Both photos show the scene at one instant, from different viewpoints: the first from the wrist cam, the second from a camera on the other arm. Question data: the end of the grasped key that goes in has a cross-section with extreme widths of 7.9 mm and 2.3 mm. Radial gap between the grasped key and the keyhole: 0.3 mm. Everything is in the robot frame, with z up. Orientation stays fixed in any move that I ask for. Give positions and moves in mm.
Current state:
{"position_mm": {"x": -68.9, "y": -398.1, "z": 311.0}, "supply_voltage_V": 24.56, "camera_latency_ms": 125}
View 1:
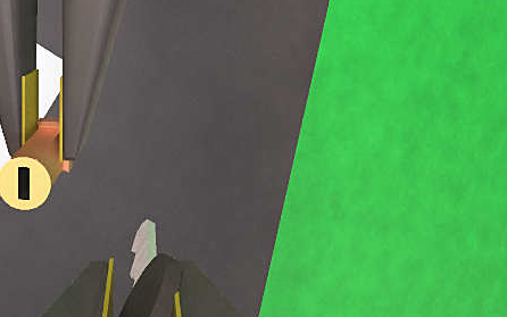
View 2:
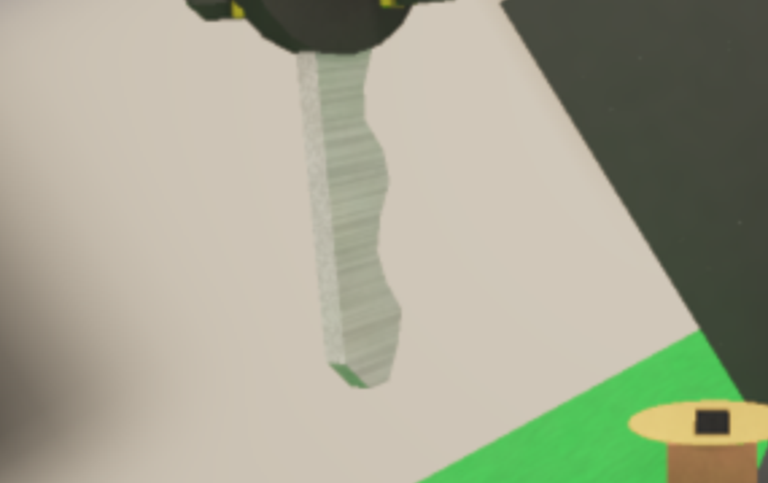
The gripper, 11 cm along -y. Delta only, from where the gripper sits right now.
{"x": 0.0, "y": -110.0, "z": 0.0}
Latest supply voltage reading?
24.56 V
